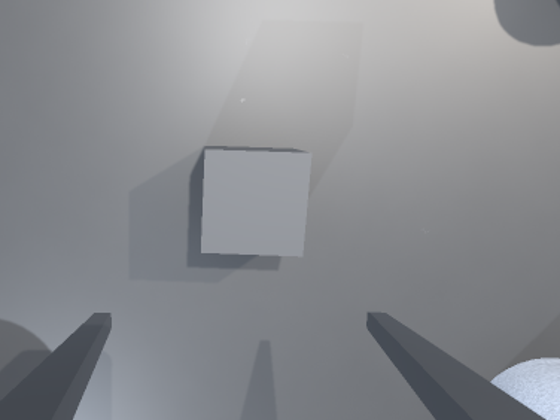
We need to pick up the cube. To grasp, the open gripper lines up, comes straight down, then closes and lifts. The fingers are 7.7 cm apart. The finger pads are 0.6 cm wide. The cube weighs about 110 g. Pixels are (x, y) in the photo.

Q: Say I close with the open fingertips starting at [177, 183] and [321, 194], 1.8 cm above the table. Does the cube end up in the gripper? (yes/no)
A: yes
